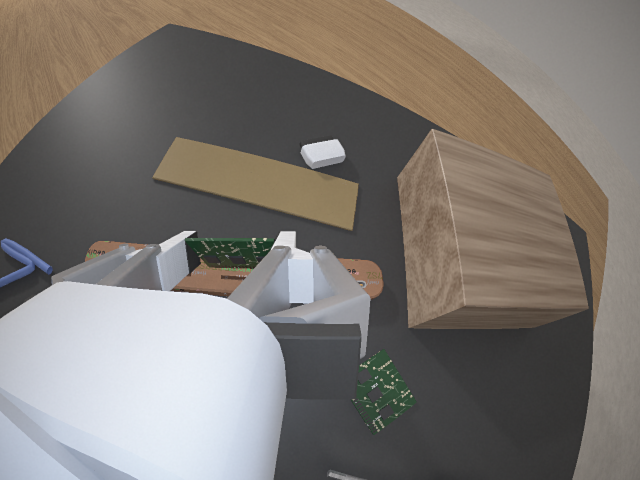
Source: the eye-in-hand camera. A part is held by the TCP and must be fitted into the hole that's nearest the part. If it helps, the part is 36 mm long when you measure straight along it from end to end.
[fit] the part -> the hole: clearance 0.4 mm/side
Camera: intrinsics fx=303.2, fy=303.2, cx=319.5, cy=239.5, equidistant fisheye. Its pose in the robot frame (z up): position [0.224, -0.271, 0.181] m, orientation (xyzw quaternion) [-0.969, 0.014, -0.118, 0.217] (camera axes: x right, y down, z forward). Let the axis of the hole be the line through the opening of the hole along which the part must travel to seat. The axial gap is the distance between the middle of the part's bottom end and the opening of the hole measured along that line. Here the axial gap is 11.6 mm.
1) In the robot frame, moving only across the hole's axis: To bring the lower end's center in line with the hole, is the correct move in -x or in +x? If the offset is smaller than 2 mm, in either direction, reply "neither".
+x
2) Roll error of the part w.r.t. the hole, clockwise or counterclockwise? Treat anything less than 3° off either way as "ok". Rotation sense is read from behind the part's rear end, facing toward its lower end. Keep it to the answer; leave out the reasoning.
ok
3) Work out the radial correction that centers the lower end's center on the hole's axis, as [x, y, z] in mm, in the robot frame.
[7.4, -3.3, 0.0]
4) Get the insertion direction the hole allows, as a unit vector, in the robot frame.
[0.00, 0.00, -1.00]
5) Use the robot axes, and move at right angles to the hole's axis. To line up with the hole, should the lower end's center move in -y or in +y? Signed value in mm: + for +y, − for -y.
-3
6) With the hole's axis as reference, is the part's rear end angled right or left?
left
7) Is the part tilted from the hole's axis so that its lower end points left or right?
right
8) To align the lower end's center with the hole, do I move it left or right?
right
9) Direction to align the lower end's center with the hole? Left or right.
right
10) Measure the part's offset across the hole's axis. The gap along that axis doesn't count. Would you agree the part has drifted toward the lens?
No
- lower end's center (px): [245, 267]
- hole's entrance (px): [257, 279]
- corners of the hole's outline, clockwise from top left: [221, 275], [294, 279], [294, 283], [220, 279]
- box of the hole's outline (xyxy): [220, 275, 294, 283]
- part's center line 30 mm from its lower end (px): [230, 244]
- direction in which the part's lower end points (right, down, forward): [0.01, 0.43, 0.90]
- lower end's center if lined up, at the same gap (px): [258, 273]
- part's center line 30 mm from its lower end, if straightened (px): [245, 245]
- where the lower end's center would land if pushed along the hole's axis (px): [245, 274]
